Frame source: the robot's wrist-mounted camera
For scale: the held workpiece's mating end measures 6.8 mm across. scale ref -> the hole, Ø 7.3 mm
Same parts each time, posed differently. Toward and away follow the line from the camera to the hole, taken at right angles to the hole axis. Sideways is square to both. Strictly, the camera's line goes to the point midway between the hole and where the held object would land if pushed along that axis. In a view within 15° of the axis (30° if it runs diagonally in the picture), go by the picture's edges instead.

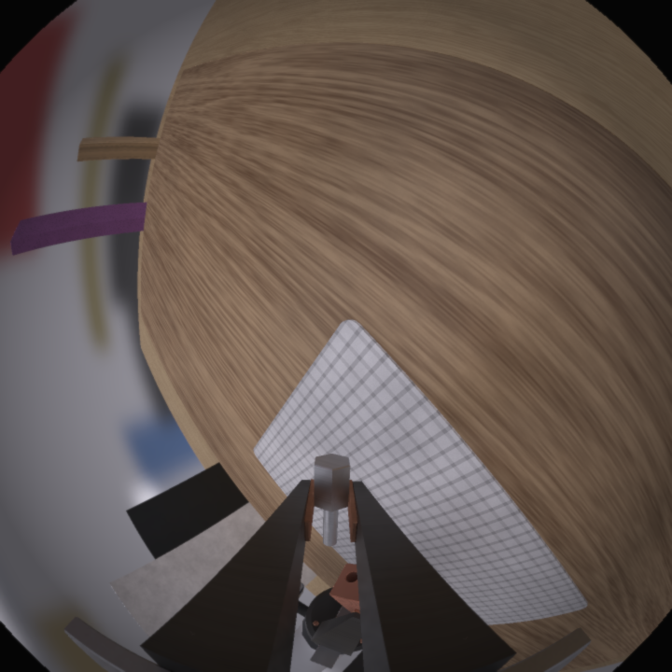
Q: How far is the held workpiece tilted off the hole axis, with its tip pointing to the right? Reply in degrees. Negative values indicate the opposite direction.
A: -27

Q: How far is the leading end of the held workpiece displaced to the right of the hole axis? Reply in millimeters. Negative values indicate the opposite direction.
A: 2.8

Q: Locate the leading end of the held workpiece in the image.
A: [329, 542]

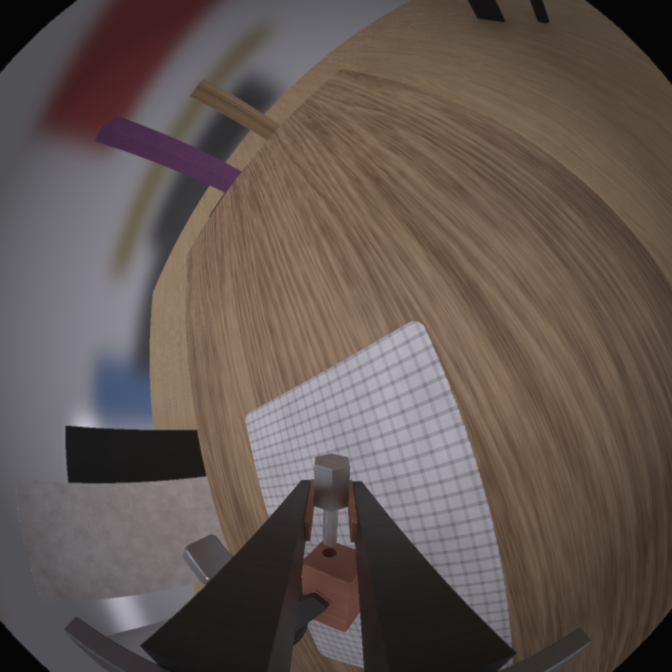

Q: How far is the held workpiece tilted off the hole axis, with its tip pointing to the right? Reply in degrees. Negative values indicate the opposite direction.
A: 0

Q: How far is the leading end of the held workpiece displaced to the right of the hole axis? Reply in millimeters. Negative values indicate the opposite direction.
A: 0.0

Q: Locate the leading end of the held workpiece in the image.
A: [329, 542]

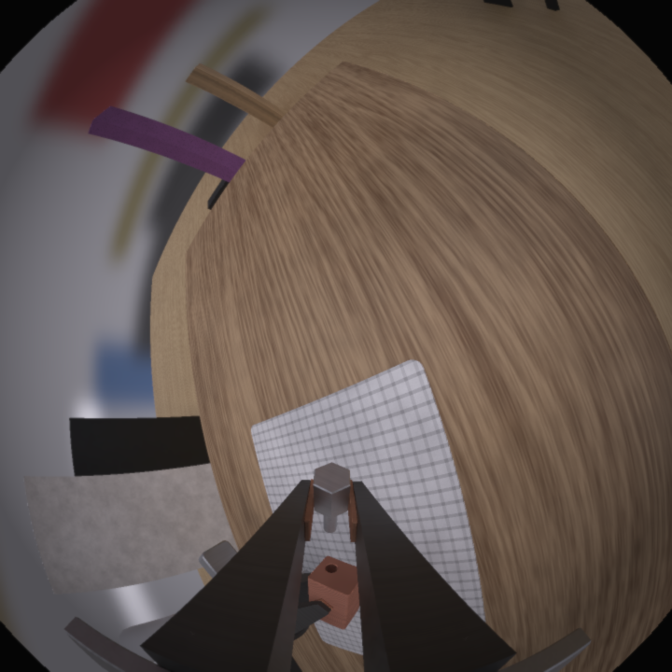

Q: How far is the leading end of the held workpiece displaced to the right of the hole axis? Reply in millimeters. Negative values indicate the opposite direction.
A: -1.6

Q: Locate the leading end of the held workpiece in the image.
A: [330, 528]

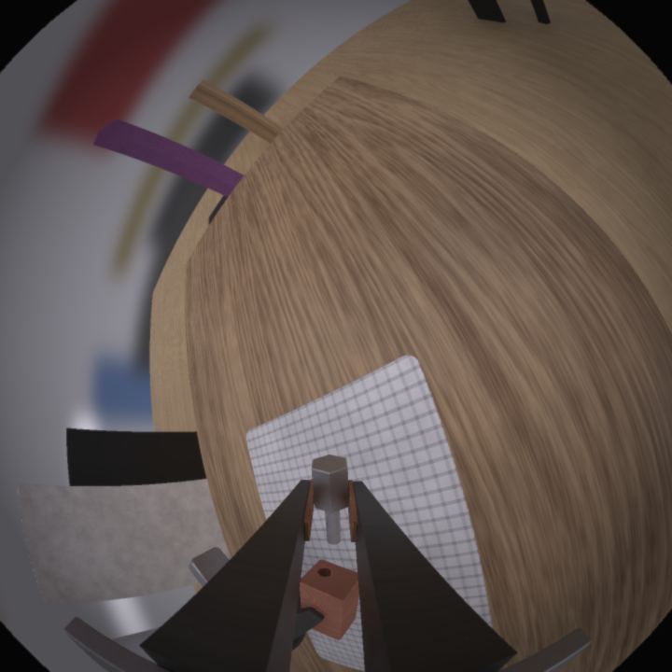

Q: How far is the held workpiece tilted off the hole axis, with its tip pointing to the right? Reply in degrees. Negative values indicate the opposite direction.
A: 4

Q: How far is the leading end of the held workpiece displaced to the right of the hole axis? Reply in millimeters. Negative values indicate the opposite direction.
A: 4.3

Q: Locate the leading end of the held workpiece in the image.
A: [334, 540]

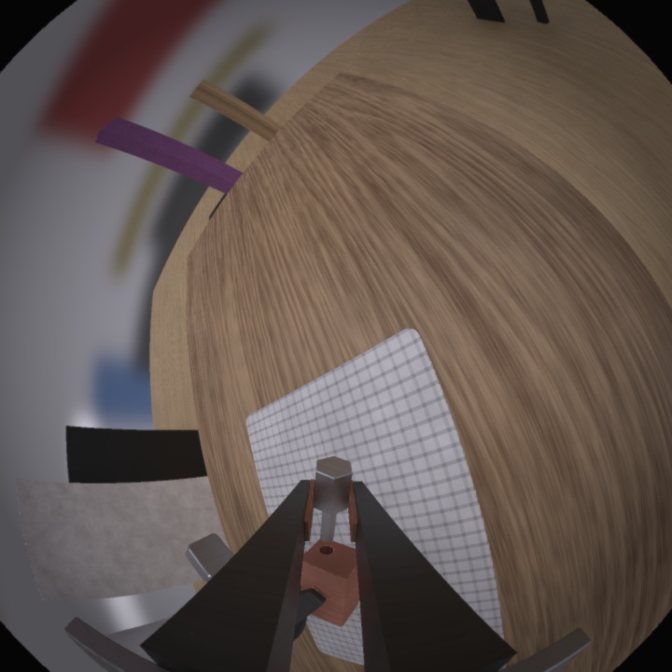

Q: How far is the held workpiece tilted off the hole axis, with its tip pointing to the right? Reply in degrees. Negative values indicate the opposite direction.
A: -3

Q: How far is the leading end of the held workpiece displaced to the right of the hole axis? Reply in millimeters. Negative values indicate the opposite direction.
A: 0.1

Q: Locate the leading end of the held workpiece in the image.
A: [326, 537]

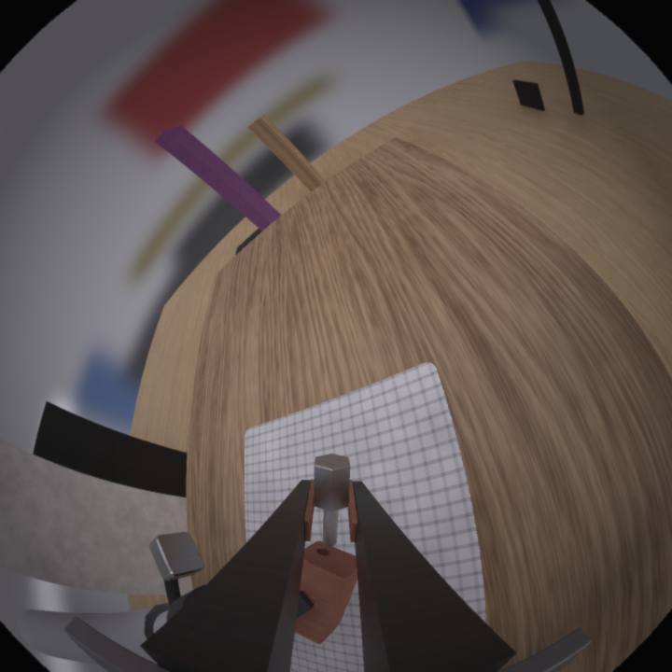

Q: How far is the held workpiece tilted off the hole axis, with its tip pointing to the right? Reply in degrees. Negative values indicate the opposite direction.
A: 10

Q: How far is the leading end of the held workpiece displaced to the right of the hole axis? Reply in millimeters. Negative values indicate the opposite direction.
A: 1.8

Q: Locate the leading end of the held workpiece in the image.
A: [329, 542]
